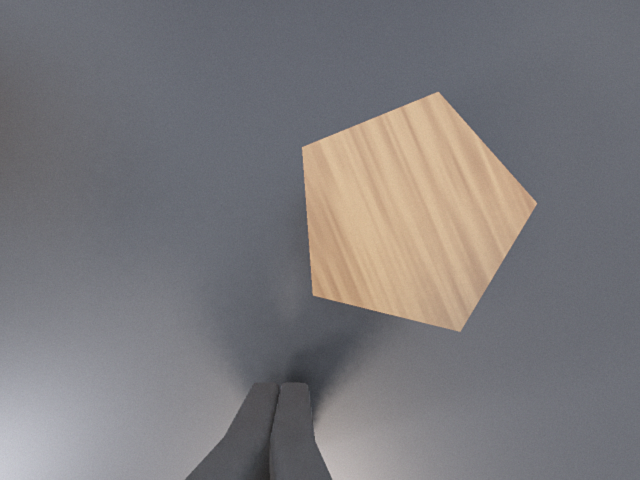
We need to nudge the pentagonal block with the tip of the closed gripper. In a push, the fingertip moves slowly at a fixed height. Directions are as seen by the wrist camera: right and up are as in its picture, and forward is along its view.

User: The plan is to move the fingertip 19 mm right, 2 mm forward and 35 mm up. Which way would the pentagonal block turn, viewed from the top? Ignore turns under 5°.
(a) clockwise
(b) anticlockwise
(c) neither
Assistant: c

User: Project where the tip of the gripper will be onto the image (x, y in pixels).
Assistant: (362, 269)

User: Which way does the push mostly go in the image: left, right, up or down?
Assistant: up

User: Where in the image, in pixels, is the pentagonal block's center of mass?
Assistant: (392, 223)
